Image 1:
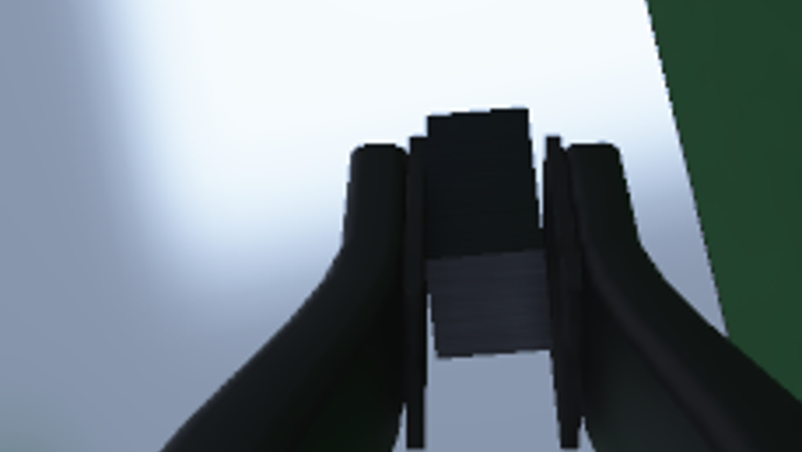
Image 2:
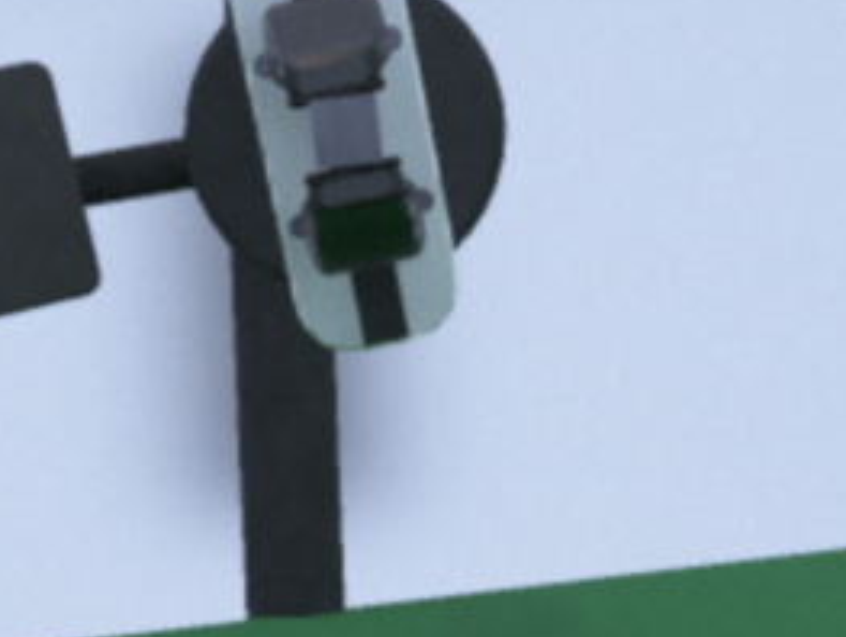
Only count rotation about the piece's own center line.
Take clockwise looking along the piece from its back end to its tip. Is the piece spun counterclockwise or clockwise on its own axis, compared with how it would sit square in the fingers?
counterclockwise
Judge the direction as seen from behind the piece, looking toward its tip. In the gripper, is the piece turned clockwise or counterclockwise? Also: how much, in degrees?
counterclockwise, 5.3°
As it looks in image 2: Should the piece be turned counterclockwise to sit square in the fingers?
yes
